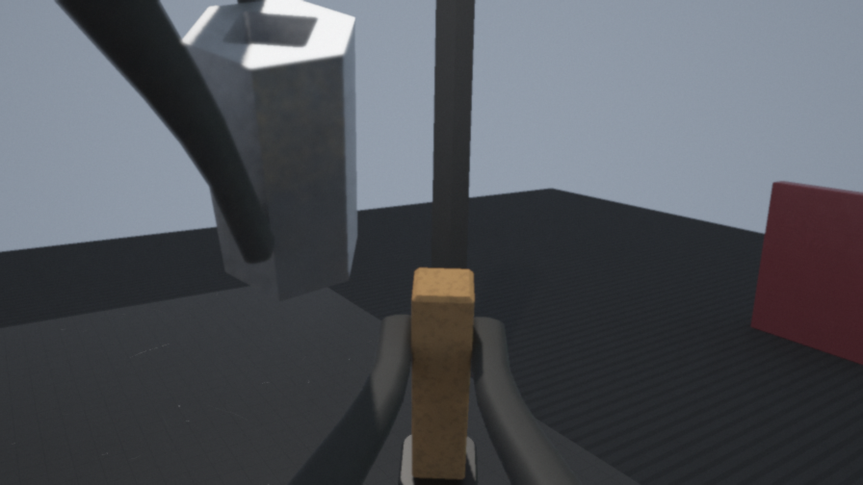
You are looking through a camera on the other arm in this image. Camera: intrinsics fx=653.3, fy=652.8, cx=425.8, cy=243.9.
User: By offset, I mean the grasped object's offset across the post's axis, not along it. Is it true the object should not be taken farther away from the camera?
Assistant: Yes
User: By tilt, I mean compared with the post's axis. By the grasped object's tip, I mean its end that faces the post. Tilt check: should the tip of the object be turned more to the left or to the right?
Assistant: right
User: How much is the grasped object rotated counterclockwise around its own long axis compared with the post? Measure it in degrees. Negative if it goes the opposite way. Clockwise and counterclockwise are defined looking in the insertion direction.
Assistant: 0
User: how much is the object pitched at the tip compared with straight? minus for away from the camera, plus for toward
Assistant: -12°
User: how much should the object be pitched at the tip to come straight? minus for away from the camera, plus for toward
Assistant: +12°
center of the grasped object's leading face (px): (294, 254)
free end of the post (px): (443, 281)
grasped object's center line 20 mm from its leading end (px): (286, 174)
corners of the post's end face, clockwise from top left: (419, 267), (468, 269), (469, 296), (416, 295)
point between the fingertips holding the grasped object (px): (283, 191)
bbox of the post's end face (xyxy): [416, 267, 469, 296]
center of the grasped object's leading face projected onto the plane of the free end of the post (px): (296, 274)
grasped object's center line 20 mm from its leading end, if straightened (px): (285, 164)
